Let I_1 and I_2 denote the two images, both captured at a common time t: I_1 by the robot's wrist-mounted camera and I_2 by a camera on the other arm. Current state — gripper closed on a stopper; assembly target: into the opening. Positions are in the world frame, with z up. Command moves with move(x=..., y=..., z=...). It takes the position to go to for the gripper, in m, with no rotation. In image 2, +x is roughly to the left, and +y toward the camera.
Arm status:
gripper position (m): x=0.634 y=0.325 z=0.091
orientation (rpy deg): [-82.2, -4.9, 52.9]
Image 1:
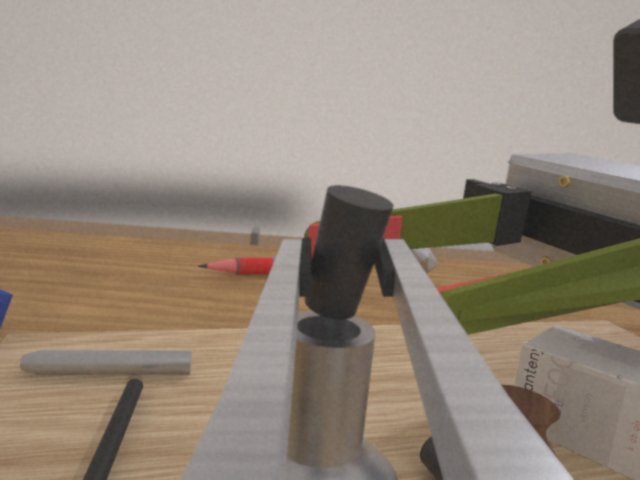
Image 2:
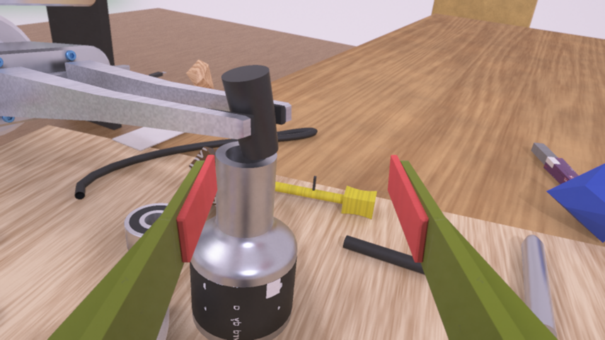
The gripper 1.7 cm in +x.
move(x=0.651, y=0.325, z=0.091)
